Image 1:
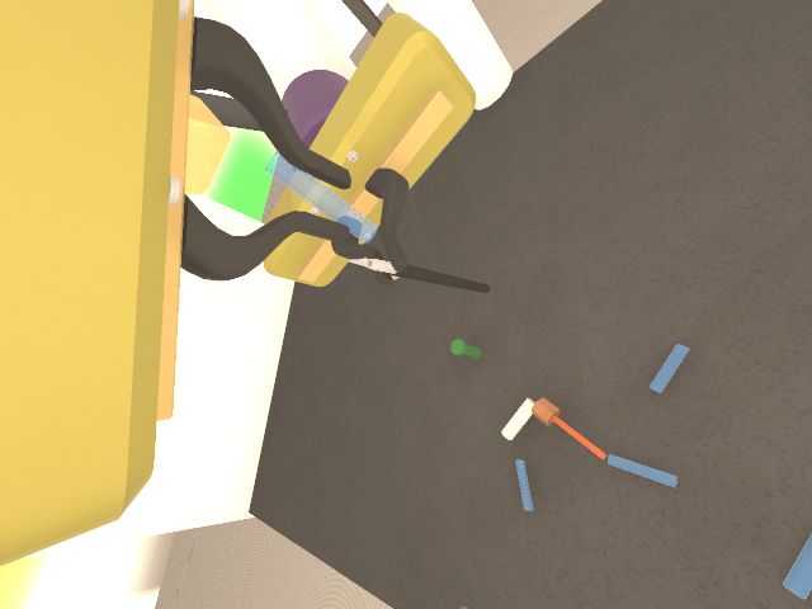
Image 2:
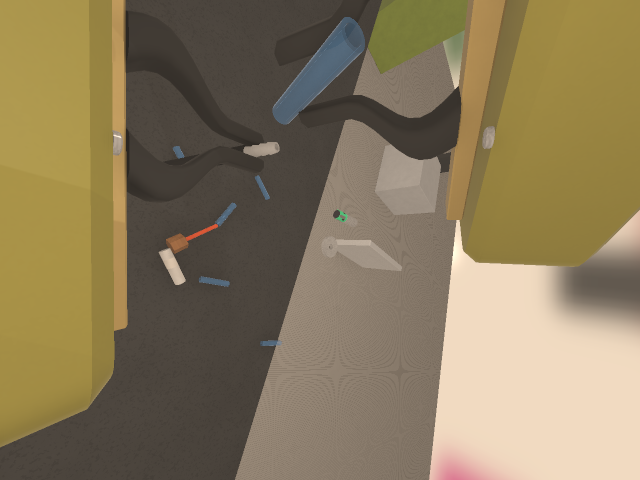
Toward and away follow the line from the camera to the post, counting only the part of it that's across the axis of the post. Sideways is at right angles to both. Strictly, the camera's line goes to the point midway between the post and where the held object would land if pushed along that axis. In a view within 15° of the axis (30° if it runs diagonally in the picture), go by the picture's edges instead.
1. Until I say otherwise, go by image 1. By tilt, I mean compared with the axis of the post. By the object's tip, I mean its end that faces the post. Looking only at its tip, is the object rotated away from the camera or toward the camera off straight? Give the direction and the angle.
Toward the camera, 24°

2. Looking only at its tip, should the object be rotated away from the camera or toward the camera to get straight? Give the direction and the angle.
Away from the camera, 24°

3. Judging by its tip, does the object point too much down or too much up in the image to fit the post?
down

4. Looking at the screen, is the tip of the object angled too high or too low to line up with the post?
Too low

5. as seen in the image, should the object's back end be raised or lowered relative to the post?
it should be lowered.

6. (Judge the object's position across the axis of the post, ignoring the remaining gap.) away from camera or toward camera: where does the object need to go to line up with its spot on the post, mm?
away from camera, 2 mm

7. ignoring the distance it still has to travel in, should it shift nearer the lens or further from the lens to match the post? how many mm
further from the lens, 2 mm

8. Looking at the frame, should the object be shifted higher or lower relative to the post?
Lower

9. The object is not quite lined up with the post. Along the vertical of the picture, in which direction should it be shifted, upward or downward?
Downward

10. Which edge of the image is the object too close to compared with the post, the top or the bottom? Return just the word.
top
